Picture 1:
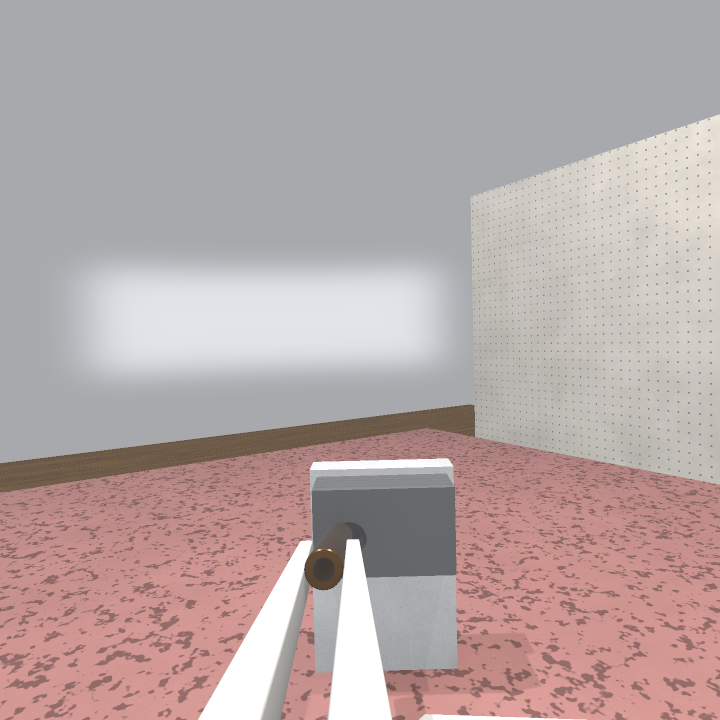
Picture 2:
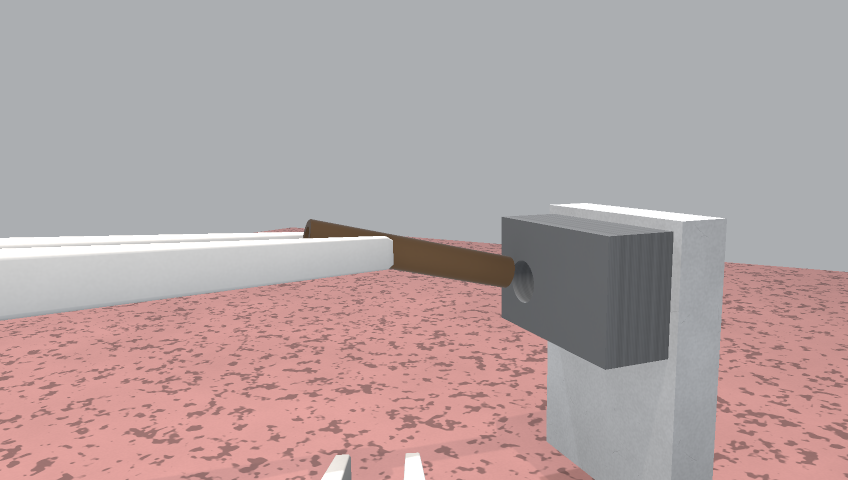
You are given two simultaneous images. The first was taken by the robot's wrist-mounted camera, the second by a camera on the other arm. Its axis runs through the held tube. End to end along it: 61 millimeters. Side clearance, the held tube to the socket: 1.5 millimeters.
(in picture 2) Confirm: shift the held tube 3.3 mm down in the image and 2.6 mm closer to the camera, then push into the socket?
No. Swing the held tube's rear end 13° down in the image and 3° farther from the camera, pivoting on its tip. Then make that move, and guide it straight in.
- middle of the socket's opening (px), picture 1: (349, 539)
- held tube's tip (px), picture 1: (339, 536)
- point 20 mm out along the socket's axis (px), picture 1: (347, 562)
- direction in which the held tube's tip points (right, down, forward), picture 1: [0.00, 0.21, 0.98]
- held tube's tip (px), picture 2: (506, 272)
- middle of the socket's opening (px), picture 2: (522, 281)
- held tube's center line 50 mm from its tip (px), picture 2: (345, 243)
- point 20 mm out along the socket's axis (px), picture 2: (461, 287)
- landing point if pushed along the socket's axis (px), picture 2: (517, 271)
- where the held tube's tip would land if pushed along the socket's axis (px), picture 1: (339, 532)
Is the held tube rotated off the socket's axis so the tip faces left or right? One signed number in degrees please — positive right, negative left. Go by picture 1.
+2
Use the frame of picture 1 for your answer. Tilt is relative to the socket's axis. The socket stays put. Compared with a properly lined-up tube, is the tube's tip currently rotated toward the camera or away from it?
The tip is rotated 13° away from the camera.
